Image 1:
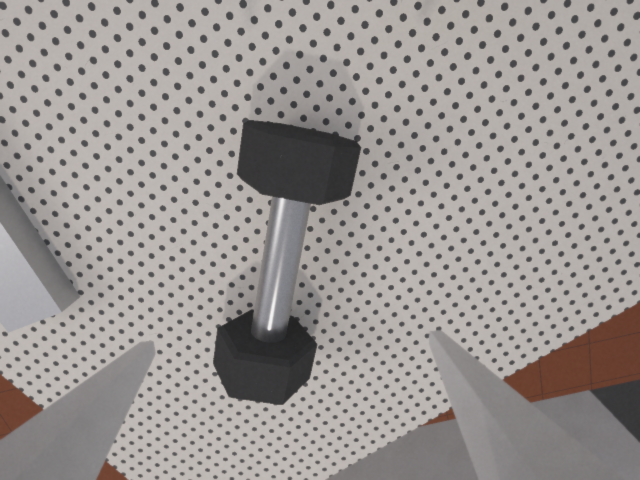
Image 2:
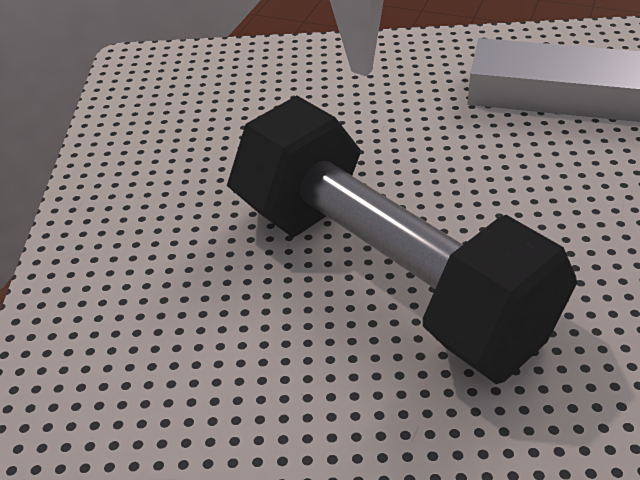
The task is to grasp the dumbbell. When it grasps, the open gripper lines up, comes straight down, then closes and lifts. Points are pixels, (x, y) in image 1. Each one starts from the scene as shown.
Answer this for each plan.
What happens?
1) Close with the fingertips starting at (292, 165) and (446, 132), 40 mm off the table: A finger hits the dumbbell on the way in.
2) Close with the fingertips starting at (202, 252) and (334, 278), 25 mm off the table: It's held firmly, and lifts cleanly.
